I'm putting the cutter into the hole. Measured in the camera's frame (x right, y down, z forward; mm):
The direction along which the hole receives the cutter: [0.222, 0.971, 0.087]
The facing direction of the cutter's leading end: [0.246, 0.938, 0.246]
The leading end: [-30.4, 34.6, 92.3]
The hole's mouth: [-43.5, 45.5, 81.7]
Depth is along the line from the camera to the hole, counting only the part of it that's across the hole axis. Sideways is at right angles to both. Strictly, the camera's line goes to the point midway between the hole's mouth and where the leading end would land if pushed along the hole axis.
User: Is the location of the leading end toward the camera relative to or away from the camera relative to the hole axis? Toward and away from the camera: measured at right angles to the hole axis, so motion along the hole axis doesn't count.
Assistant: away

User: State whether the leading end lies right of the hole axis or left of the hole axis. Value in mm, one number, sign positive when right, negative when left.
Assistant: 19

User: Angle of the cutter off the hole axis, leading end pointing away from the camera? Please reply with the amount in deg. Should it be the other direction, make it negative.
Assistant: 7

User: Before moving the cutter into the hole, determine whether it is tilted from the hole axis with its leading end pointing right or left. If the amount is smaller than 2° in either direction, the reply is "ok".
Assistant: right
